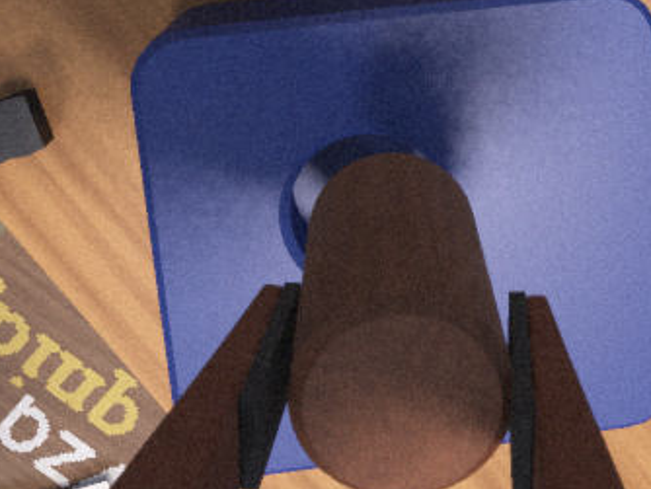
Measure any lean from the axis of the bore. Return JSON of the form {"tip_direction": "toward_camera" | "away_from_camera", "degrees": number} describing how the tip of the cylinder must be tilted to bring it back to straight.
{"tip_direction": "away_from_camera", "degrees": 4}

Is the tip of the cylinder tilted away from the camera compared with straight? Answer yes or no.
no

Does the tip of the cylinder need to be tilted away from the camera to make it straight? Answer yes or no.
yes

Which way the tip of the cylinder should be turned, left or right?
It should be turned to the left.

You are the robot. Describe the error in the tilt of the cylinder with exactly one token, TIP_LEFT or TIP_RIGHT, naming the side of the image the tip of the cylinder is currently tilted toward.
TIP_RIGHT

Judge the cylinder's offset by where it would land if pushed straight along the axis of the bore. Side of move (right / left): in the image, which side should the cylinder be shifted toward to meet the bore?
Left

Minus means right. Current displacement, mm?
-3.9 mm

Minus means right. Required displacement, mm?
3.9 mm

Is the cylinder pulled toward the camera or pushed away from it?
pulled

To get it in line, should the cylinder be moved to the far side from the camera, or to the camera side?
To the far side from the camera, 2.2 mm.
